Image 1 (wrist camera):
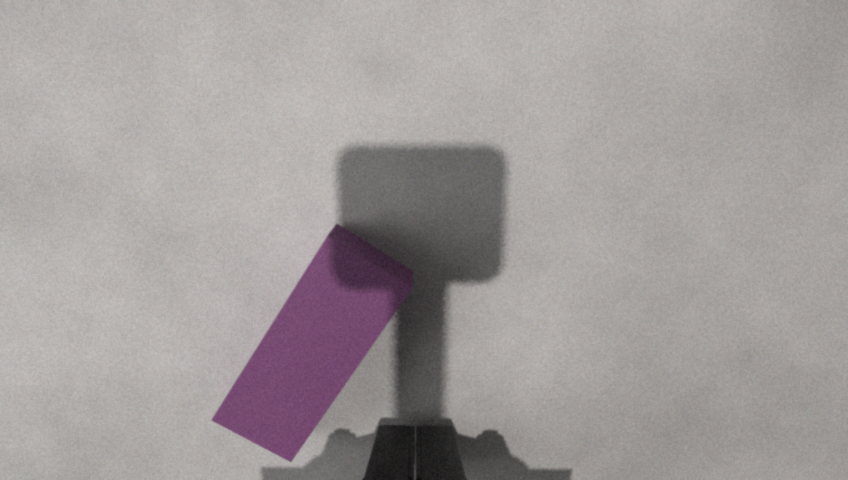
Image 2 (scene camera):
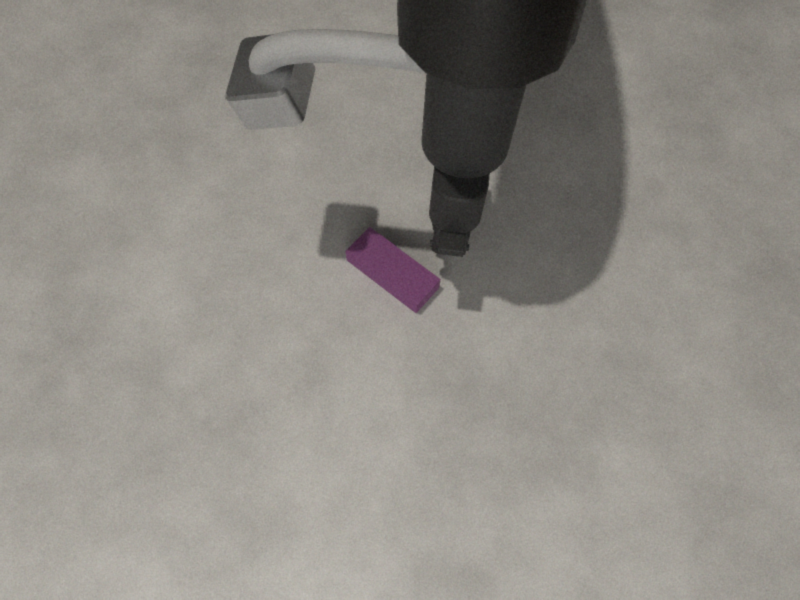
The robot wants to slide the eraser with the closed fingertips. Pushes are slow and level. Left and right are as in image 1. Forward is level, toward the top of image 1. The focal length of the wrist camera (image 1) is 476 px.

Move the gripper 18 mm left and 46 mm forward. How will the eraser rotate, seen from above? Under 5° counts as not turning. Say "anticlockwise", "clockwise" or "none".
anticlockwise

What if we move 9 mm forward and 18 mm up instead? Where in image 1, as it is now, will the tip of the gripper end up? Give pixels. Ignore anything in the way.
[414, 469]

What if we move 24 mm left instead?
[331, 451]

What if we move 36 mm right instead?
[541, 450]

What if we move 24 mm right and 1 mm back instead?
[498, 454]
